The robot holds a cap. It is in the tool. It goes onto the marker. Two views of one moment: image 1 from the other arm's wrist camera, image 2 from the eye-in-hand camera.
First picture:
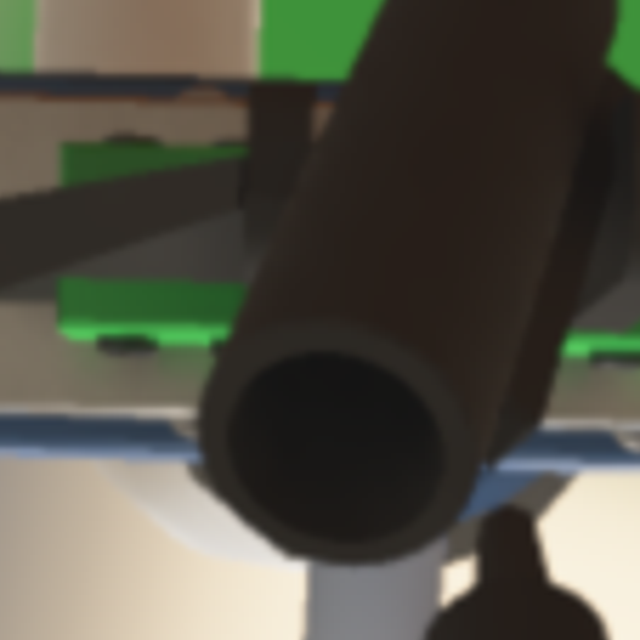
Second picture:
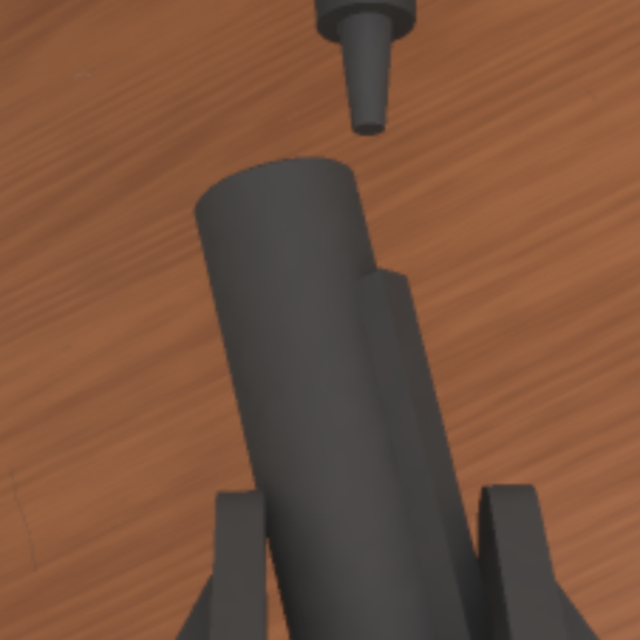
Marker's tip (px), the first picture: (508, 529)
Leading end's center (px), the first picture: (335, 449)
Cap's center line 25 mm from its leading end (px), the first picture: (429, 204)
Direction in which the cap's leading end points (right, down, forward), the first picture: [-0.20, 0.62, -0.76]
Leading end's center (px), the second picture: (273, 192)
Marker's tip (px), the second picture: (368, 129)
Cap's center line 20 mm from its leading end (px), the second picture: (327, 421)
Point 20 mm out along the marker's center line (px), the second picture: (375, 365)
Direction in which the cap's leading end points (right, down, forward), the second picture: [-0.22, -0.96, 0.17]
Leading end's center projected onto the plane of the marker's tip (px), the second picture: (272, 135)
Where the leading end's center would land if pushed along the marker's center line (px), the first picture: (334, 510)

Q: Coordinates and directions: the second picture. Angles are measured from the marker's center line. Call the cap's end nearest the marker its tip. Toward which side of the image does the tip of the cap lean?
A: Left

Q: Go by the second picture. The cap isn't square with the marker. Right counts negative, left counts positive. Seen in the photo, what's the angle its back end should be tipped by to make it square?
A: 11°

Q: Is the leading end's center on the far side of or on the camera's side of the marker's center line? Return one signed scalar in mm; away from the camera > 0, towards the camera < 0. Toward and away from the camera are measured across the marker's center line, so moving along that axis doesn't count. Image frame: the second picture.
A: 0.6

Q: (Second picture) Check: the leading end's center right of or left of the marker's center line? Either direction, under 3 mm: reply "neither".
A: Left

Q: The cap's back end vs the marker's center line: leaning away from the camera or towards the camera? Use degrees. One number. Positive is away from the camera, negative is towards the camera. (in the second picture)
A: -2

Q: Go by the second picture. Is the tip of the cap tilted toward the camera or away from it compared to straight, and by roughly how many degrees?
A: Away from the camera, 2°

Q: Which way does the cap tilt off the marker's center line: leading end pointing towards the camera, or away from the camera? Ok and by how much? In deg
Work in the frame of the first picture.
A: 3° towards

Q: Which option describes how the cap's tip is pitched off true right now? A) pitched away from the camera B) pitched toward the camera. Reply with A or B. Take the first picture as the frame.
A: B
